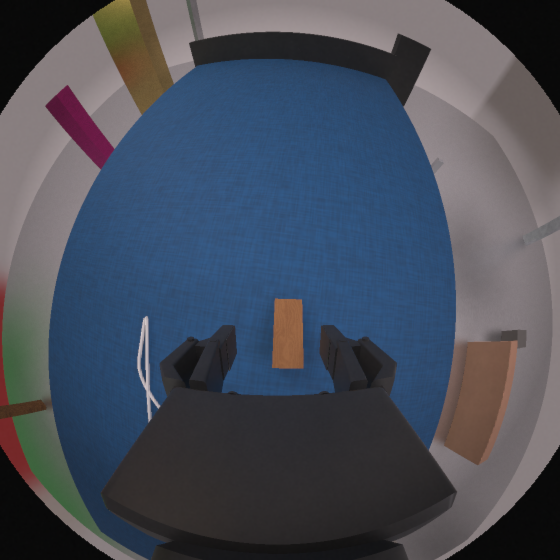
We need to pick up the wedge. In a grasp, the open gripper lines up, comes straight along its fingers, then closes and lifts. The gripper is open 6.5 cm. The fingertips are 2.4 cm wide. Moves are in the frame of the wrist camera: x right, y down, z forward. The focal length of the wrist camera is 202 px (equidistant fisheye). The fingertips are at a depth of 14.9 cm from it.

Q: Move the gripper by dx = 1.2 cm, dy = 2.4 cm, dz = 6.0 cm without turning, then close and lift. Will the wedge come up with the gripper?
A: Yes

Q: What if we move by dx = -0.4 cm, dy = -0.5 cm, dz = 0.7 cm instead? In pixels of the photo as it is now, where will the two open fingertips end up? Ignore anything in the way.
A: [232, 331] and [313, 331]

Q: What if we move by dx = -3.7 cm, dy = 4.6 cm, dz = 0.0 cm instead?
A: [198, 385] and [273, 391]

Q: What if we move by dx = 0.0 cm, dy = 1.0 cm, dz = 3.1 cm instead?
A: [243, 340] and [313, 340]

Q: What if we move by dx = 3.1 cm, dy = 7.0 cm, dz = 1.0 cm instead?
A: [276, 406] and [345, 402]
